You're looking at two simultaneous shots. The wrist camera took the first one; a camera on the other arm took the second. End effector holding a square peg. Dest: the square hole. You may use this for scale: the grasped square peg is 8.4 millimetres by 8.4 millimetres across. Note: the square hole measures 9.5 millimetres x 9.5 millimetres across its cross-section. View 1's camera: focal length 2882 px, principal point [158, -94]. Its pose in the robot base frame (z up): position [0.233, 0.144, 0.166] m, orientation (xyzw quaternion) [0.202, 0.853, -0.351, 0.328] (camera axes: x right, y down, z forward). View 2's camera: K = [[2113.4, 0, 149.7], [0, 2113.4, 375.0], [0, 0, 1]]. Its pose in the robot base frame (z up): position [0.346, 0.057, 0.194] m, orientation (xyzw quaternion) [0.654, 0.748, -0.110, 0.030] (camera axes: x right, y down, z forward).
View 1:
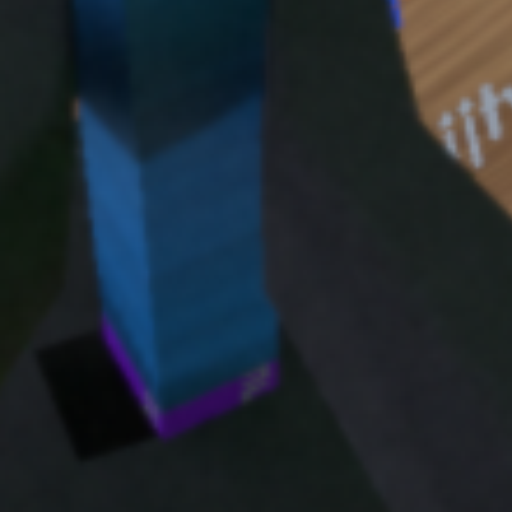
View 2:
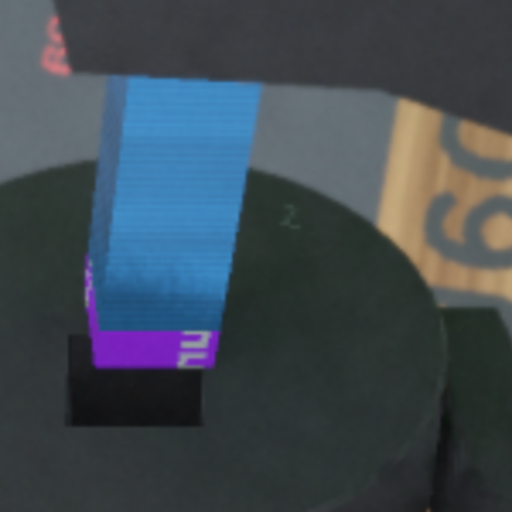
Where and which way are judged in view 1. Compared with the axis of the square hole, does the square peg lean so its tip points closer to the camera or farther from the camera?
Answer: Farther

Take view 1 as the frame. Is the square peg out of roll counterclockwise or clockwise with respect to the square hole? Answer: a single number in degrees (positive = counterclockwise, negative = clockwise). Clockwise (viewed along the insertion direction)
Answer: 6.4

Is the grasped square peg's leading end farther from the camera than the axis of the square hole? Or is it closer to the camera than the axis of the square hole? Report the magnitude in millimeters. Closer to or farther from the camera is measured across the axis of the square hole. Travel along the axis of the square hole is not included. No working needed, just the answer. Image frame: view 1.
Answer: 0 mm
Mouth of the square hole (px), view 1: [123, 383]
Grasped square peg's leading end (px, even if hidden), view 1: [191, 366]
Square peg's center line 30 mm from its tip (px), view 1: [173, 109]
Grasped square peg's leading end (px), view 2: [147, 331]
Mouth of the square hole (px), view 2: [135, 379]
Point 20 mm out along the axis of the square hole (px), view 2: [133, 147]
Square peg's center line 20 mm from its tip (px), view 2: [178, 105]
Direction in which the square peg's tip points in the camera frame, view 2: [-0.10, 0.72, 0.69]
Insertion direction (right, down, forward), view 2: [0.00, 0.74, 0.67]
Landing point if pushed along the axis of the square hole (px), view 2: [147, 337]
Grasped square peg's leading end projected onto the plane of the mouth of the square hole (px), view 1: [192, 371]

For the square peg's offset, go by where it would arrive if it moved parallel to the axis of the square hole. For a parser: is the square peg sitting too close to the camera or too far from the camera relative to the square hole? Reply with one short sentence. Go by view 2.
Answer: It is too far from the camera.
